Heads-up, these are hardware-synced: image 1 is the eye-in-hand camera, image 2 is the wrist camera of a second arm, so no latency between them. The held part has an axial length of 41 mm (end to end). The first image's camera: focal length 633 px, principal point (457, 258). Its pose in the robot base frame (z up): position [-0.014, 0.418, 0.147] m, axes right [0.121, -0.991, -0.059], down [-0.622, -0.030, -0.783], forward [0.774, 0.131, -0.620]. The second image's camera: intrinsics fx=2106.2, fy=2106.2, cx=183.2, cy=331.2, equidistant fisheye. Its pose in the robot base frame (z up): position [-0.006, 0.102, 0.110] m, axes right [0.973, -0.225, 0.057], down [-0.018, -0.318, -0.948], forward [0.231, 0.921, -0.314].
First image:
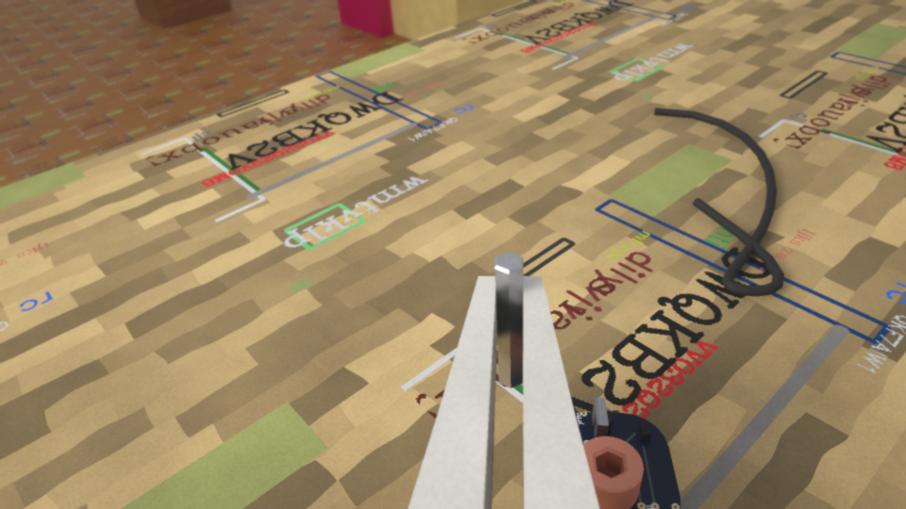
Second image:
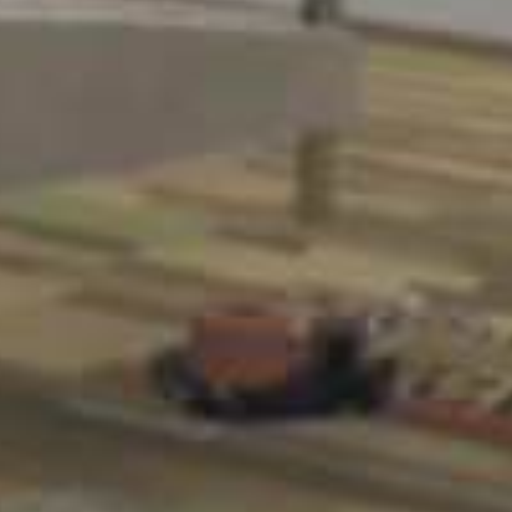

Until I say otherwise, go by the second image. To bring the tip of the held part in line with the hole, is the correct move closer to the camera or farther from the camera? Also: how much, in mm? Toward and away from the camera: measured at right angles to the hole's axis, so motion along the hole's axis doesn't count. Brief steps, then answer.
The second image: bottom at (315, 223), hole at (241, 310)
The first image: bottom at (511, 378), hole at (610, 462)
Let g be the gap along the axis, d the offset away from the second image's camera, and s the offset to the right in the second image
s ≈ 10.8 mm
In the second image it looks 15.4 mm out along the axis: 0.95 g + 0.3 d - 0.01 s = 15.4
In the first image it looks -28.0 mm across the axis (right is positive): -1.0 d + 0.1 s = -28.0
Solving: g = 7.1 mm, d = 29.1 mm
=> 29.1 mm closer
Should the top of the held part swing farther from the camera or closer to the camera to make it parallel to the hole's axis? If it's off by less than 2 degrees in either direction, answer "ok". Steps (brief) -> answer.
If it were straight, the held part would be seen about 75° from end-on
It's seen about 74° from end-on
Its top leans 75 - 74 = 1° closer to the camera, so its bottom points farther from the camera
=> ok
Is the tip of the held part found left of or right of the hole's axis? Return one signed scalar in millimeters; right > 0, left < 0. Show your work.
Bottom at (315, 223), hole at (241, 310)
Gap along the axis ≈ 6.9 mm
Pushed straight in, it lands at (312, 262)
Its miss has a component of 67.1 px right
Scale that way ≈ 6.2 px/mm
Offset = 67.1 / 6.2 = 10.8 mm
=> 10.8
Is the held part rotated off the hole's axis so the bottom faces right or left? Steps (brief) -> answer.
Bottom at (315, 223)
30 mm back along its center line: (320, 46)
If it were straight, that would be at (328, 46)
The difference has a component of 7.9 px left
At about 6.13 px/mm, that's 7.9 / 6.13 = 1.3 mm
Its top leans asin(1.3 / 30) = 2° that way, so its bottom points right
=> right
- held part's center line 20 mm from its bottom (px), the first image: (510, 326)
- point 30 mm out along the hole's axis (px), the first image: (622, 380)
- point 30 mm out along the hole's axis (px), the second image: (254, 120)
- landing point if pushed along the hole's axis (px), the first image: (511, 395)
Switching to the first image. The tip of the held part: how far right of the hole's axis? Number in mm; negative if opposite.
-25.9
